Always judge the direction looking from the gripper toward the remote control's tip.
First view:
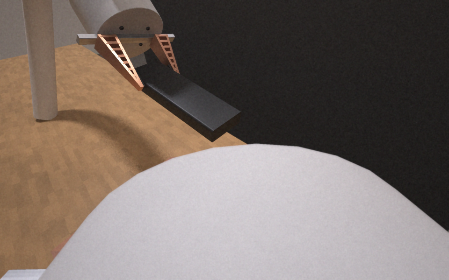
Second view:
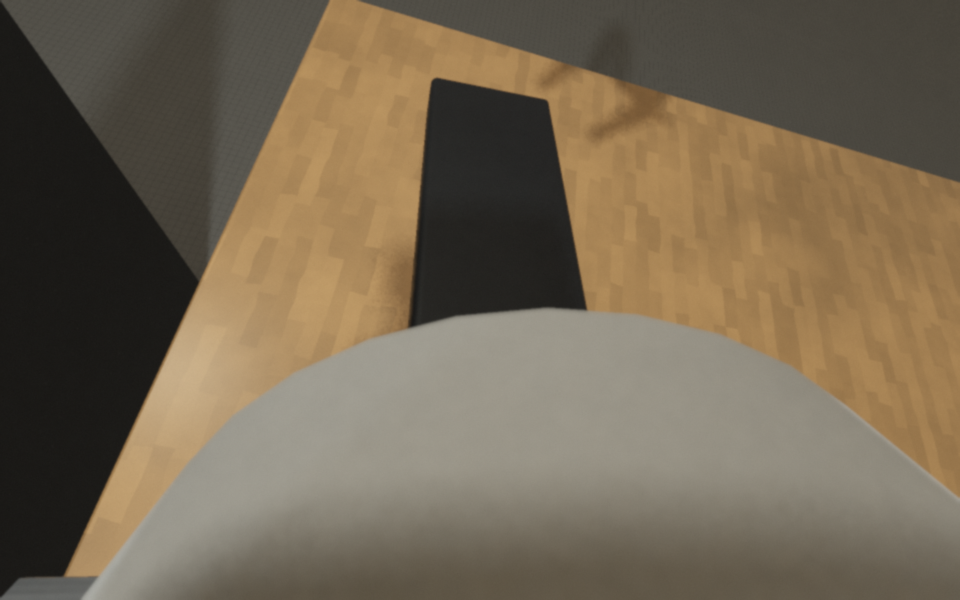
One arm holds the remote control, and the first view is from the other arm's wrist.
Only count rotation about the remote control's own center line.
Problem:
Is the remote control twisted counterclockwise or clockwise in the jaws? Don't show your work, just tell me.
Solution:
Clockwise
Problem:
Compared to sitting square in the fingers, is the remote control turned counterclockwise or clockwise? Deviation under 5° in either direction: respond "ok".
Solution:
Clockwise
